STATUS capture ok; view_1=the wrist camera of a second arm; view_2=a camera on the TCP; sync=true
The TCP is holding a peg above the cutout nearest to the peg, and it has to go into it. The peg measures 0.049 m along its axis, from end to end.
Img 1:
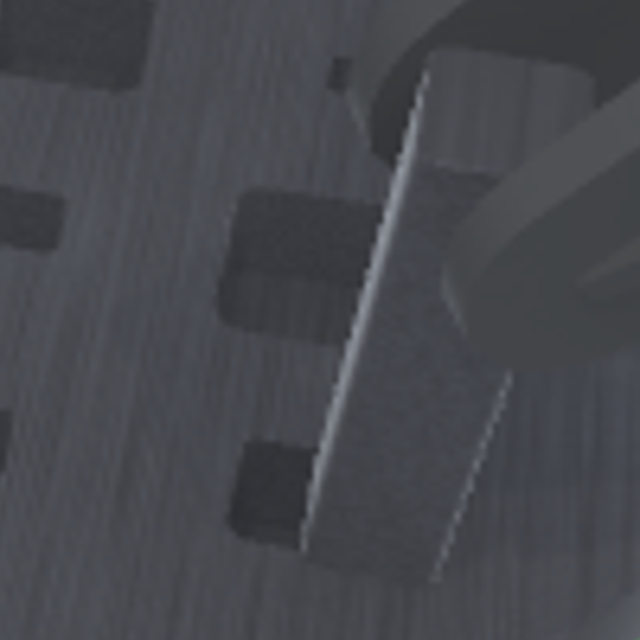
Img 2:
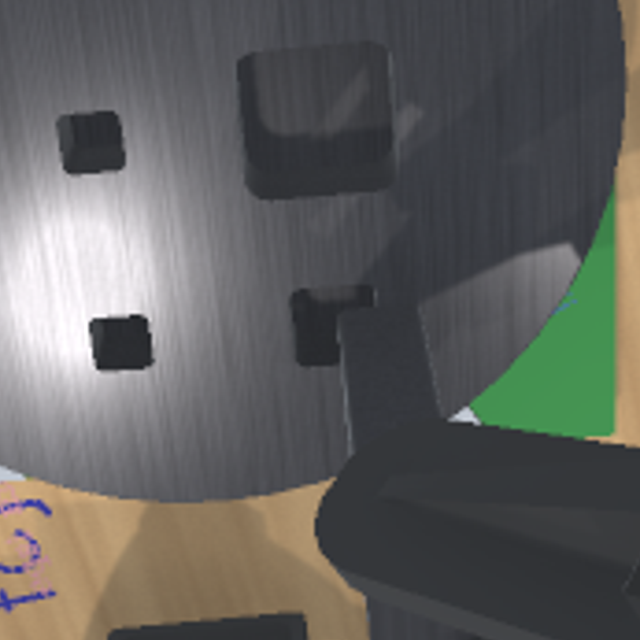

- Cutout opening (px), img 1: (303, 497)
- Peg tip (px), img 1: (374, 522)
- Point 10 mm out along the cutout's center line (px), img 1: (323, 416)
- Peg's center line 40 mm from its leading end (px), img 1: (477, 204)
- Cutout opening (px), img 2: (335, 326)
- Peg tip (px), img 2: (380, 339)
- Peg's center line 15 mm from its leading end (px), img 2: (391, 407)
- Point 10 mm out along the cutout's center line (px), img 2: (338, 361)
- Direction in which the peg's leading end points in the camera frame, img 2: [0.01, -0.48, 0.88]
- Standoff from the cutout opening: 0.9 mm
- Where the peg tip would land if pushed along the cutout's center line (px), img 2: (380, 337)
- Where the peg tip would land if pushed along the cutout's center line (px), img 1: (372, 529)
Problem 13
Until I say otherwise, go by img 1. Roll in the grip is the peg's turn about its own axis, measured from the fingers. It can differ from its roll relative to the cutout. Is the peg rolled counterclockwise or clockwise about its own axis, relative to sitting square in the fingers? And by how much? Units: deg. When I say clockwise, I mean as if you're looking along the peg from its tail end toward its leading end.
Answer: Clockwise, 27°
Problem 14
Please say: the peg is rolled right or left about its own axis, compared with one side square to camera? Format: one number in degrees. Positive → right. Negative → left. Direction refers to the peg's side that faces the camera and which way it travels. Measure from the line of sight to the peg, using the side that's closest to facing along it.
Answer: 8
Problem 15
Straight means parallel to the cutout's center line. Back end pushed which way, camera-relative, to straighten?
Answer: Away from the camera.
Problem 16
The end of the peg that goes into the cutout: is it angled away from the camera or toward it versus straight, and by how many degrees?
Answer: Away from the camera, 7°
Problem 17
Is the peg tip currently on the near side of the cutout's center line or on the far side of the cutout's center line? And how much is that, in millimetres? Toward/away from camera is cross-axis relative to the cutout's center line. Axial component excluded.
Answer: Near side, 1.6 mm
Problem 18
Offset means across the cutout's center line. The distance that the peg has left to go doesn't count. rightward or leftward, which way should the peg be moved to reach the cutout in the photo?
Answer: leftward
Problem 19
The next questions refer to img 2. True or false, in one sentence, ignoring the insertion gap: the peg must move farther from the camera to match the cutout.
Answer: False, it must not move farther from the camera.
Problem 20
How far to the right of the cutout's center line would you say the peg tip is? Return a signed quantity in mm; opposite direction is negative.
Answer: 6.0
